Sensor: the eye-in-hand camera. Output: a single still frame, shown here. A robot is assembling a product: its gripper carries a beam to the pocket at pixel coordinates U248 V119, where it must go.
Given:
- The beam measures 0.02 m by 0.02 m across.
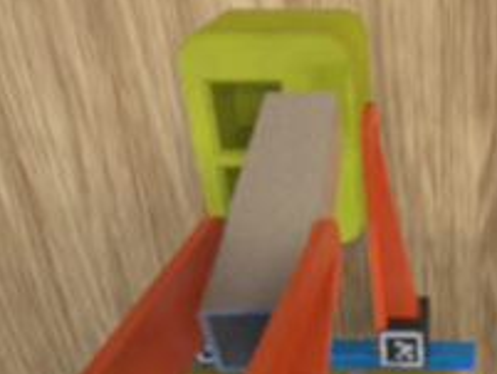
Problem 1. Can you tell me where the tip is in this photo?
(305, 122)
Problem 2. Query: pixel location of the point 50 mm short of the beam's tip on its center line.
(278, 245)
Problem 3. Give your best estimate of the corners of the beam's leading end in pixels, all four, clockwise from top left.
(263, 93), (336, 90), (344, 149), (276, 151)
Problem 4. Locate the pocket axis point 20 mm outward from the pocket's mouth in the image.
(226, 145)
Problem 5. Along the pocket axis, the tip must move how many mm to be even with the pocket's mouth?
9.9 mm
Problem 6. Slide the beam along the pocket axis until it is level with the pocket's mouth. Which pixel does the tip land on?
(313, 109)
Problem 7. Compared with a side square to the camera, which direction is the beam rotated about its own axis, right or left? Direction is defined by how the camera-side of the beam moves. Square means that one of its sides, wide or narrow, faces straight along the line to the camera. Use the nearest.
Left
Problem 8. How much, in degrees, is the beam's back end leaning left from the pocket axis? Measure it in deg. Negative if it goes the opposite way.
-5
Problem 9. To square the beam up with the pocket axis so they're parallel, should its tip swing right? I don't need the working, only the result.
Yes
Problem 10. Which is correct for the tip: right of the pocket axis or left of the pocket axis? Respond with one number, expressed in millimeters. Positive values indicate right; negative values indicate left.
19.9
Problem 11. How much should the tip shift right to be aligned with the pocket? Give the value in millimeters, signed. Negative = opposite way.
-19.9
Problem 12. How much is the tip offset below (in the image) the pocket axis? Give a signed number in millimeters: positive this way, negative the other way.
-3.3
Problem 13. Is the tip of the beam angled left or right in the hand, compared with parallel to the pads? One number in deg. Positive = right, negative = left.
-5
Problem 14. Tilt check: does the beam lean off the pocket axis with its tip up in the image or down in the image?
Up
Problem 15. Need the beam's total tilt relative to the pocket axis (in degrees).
14°
